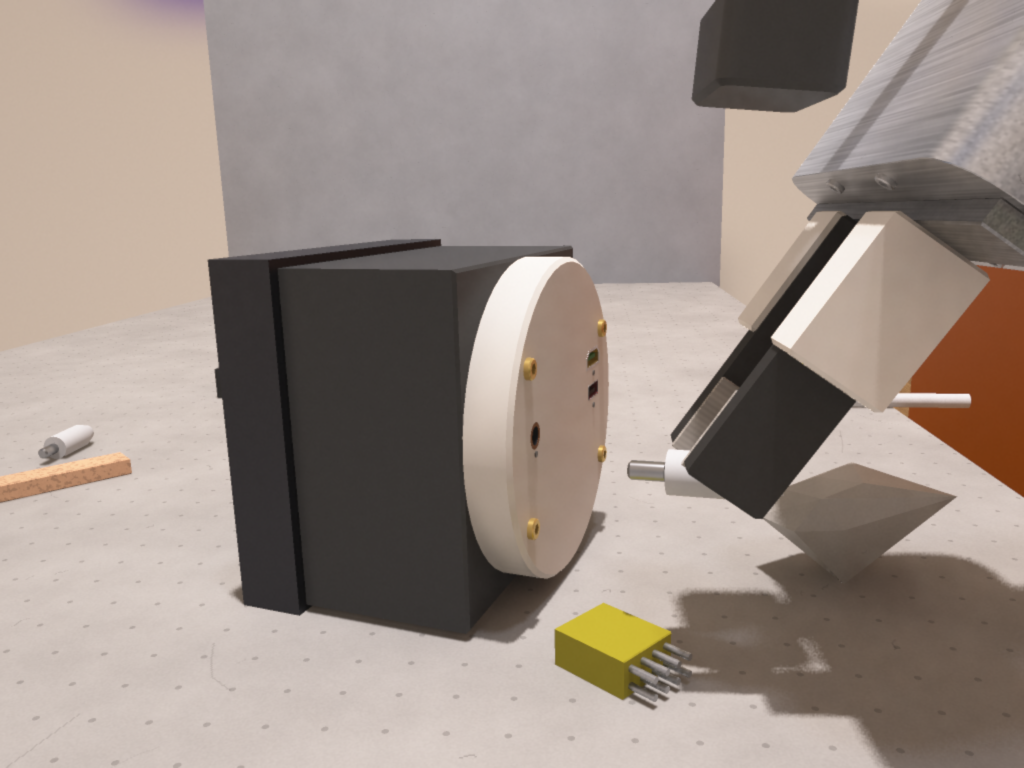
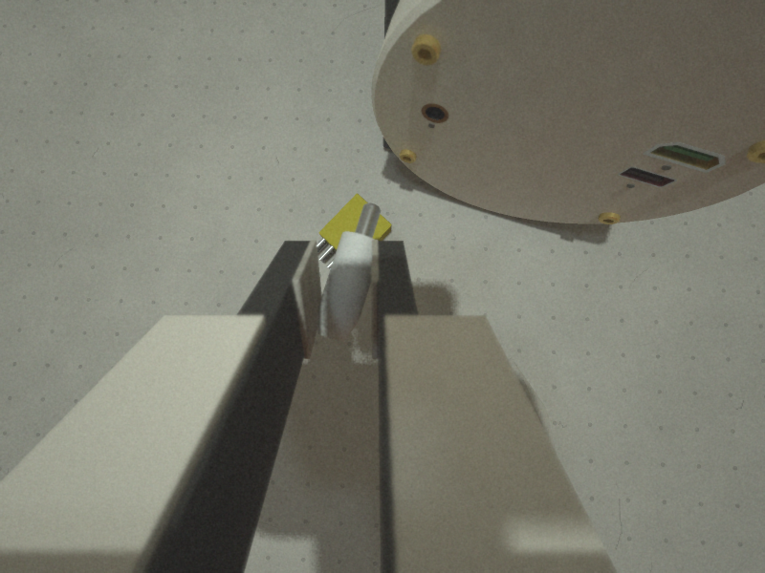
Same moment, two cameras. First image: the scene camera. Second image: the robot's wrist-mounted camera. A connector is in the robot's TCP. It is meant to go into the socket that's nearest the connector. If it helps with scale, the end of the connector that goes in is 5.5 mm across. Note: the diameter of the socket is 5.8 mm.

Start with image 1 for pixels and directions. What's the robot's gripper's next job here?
Move the connector 7.2 mm toward the top of the picture and 7.2 mm to the far side. Then guide it straight in.
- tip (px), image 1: (628, 469)
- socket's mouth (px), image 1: (535, 435)
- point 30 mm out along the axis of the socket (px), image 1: (633, 444)
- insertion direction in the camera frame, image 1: [-0.93, -0.06, 0.36]
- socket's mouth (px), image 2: (434, 113)
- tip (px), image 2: (373, 205)
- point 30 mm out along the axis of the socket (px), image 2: (403, 207)
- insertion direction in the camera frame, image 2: [0.32, -0.94, 0.09]
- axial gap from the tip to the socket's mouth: 30.7 mm
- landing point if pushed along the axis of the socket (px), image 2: (404, 114)
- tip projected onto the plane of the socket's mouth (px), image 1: (525, 459)
